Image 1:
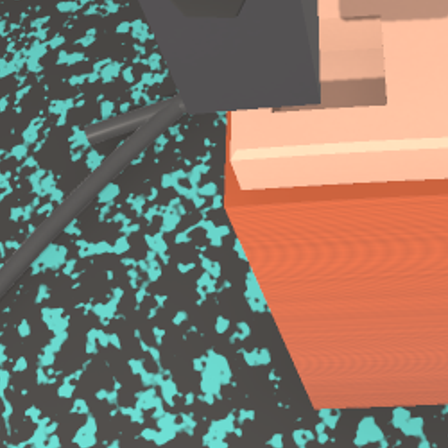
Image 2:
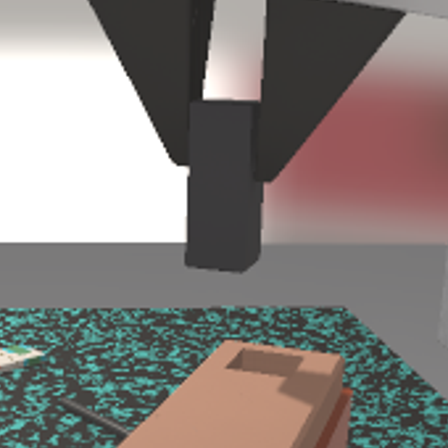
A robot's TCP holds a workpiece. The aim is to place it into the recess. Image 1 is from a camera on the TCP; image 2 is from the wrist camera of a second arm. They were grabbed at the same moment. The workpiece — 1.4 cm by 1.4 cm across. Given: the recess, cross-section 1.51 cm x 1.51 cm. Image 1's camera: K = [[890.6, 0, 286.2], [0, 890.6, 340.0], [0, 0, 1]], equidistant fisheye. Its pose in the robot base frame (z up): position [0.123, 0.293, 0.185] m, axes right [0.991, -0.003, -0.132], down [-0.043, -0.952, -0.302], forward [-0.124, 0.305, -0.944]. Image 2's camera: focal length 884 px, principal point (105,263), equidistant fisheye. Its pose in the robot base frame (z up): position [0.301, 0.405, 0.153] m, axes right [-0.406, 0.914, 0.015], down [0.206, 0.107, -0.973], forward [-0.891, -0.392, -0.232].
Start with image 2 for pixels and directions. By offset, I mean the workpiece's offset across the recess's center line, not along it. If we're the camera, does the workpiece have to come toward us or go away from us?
toward us
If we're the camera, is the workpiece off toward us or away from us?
away from us
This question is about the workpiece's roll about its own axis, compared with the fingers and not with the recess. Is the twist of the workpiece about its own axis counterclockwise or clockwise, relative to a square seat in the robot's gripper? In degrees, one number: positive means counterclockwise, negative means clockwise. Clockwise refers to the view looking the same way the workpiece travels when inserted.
0
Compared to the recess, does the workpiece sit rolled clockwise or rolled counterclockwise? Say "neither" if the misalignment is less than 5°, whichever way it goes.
neither
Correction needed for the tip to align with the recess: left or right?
right
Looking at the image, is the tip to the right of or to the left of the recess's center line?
left
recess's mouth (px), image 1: (327,61)
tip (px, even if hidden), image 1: (255,58)
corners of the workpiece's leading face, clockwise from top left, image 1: (200,18), (313,8), (315,102), (195,112)
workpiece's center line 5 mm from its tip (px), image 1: (247,31)
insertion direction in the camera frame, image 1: [0.13, 0.30, 0.94]
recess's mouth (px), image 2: (266,362)
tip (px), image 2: (223,264)
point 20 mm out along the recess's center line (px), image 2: (271,276)
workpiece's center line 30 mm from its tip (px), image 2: (228,134)
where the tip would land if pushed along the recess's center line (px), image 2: (218,346)
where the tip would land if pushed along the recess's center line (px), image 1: (280,148)
